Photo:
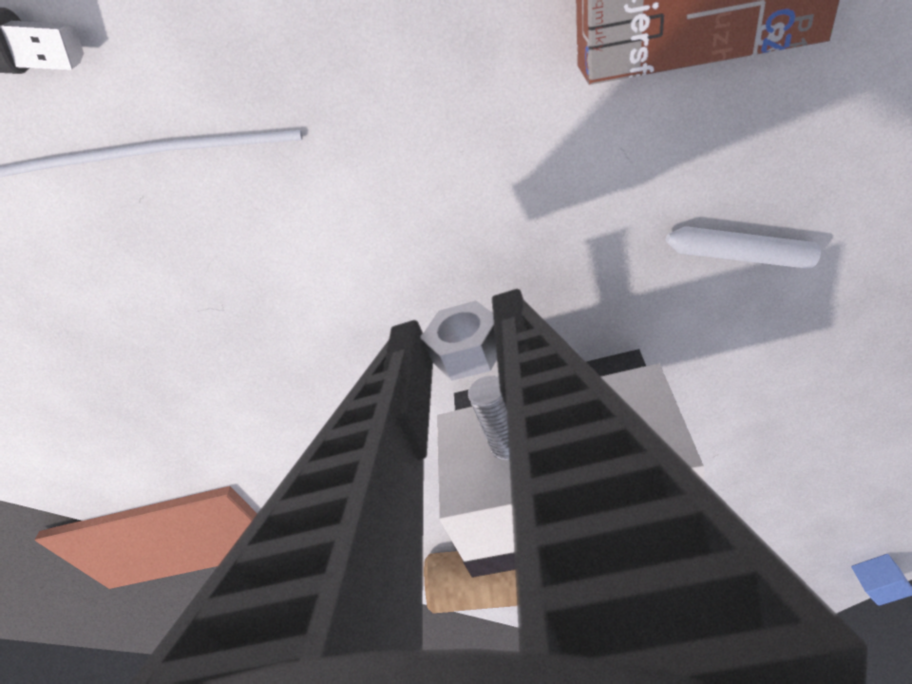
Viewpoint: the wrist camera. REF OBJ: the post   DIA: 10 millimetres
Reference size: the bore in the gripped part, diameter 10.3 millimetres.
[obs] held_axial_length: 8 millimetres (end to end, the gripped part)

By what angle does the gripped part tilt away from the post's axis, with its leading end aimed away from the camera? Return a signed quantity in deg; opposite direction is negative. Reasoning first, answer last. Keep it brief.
Leading end at (469, 353)
10 mm back along its center line: (456, 322)
If it were straight, that would be at (457, 322)
The difference has a component of 0.3 px farther from the camera
At about 2.76 px/mm, that's 0.3 / 2.76 = 0.1 mm
Its back end leans asin(0.1 / 10) = 1° that way, so its leading end points closer to the camera
So: -1
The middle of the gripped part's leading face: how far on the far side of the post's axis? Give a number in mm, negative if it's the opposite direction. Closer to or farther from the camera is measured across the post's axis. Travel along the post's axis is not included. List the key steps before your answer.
Leading end at (469, 353), post at (486, 389)
Gap along the axis ≈ 11.9 mm
Pushed straight on, it lands at (482, 386)
Its miss has a component of 4.0 px farther from the camera
Scale that way ≈ 2.87 px/mm
Offset = 4.0 / 2.87 = 1.4 mm
So: 1.4
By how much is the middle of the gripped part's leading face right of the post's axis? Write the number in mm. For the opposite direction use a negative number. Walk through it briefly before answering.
Leading end at (469, 353), post at (486, 389)
Gap along the axis ≈ 11.9 mm
Pushed straight on, it lands at (482, 386)
Its miss has a component of 3.1 px left
Scale that way ≈ 4.03 px/mm
Offset = 3.1 / 4.03 = 0.8 mm
So: -0.8
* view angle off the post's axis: 45°
